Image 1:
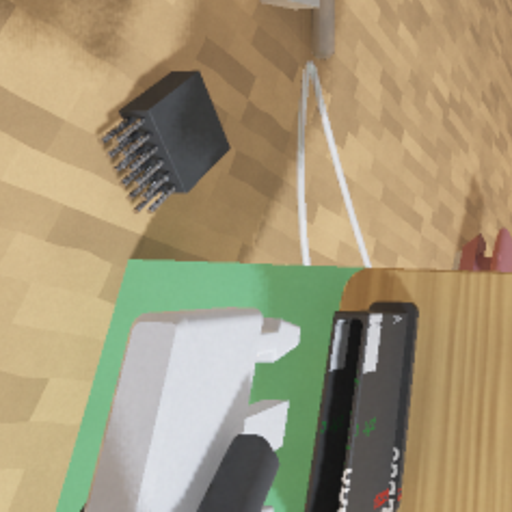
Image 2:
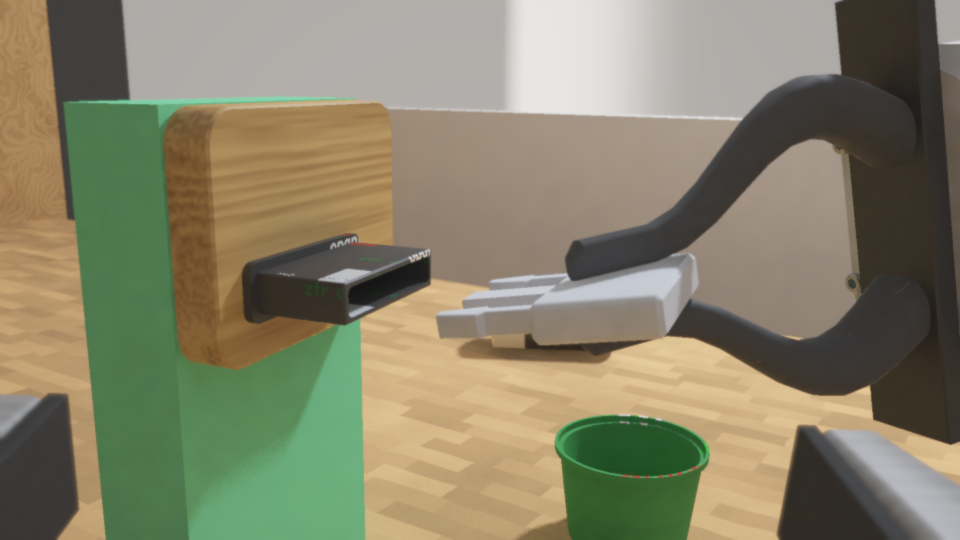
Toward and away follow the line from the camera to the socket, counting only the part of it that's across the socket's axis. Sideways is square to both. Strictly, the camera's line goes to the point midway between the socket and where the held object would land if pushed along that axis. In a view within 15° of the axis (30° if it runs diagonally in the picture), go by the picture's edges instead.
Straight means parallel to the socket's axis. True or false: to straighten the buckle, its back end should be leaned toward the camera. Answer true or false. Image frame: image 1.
false

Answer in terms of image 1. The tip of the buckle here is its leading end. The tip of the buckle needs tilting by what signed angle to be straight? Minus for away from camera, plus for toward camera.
+9°

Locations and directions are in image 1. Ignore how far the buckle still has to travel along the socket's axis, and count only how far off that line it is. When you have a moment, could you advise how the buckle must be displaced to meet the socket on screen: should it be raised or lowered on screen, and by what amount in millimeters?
Lowered, 2.2 mm

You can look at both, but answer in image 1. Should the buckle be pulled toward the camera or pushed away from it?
pulled

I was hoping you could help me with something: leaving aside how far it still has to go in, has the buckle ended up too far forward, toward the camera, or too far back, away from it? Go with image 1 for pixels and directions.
back

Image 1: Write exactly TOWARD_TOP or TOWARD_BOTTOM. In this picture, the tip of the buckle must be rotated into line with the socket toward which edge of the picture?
TOWARD_BOTTOM

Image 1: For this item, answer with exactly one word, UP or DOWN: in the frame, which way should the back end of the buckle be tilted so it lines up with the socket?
UP
